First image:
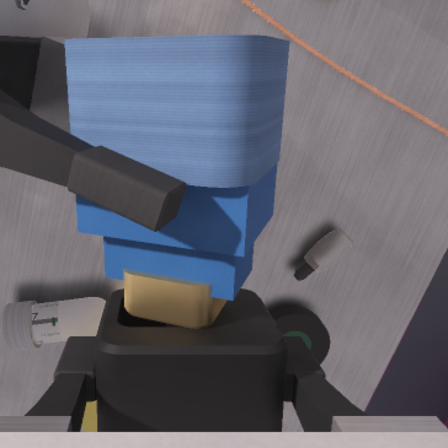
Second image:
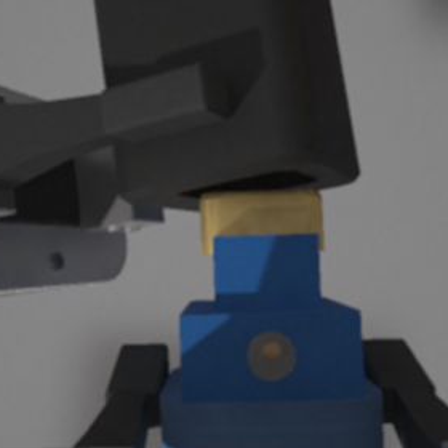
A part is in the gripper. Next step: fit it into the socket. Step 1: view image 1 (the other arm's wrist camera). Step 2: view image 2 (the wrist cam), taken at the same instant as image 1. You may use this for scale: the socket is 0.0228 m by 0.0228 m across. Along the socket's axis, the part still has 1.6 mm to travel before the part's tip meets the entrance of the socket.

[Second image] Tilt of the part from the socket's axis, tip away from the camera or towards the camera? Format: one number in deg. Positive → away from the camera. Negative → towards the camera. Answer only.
-2
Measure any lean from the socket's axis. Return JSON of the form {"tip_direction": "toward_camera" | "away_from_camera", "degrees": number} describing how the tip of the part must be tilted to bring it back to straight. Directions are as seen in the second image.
{"tip_direction": "away_from_camera", "degrees": 2}
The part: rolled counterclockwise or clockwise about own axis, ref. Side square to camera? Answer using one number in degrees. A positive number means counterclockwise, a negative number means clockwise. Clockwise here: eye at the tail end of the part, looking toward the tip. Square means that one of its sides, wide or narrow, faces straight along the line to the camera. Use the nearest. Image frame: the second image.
-3
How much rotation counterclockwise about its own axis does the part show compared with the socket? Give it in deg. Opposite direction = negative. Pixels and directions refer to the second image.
-23
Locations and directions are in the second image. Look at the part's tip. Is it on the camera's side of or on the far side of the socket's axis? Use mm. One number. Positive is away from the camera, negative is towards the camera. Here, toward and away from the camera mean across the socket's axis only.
3.4
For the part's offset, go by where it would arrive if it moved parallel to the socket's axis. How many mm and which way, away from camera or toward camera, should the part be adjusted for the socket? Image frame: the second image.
3.4 mm toward the camera.
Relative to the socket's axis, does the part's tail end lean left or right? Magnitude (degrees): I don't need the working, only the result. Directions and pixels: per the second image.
left, 7°
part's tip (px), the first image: [179, 302]
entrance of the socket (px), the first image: [164, 308]
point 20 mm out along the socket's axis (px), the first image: [165, 230]
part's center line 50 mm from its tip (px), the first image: [182, 93]
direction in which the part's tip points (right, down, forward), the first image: [0.00, 0.94, 0.35]
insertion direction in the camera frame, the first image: [0.00, 0.97, 0.24]
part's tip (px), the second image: [258, 197]
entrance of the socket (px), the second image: [249, 187]
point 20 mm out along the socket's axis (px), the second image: [266, 291]
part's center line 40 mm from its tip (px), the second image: [266, 404]
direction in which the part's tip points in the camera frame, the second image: [-0.03, -1.00, 0.06]
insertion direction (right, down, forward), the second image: [-0.14, -0.98, 0.10]
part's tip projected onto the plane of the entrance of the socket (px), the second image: [257, 188]
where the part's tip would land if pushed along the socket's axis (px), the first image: [179, 308]
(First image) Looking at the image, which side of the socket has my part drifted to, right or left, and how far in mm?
Right, 3.6 mm
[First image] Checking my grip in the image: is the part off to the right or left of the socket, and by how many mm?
Right, 3.6 mm
